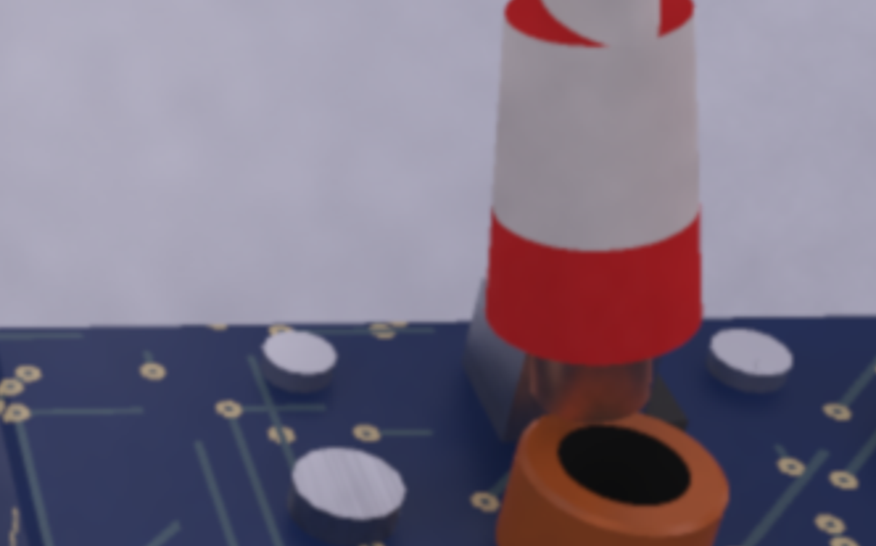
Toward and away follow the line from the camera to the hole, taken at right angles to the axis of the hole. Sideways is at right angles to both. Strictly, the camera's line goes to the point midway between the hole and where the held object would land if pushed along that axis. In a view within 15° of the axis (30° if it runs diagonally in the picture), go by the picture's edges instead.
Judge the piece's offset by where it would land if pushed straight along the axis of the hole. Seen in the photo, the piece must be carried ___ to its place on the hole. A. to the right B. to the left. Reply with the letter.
A

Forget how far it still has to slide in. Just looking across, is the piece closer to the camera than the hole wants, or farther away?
farther away

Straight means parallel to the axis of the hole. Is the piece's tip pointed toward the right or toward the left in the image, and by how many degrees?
Toward the right, 12°

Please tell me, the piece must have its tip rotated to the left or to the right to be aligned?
To the left.

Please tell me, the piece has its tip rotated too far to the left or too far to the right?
Too far to the right.
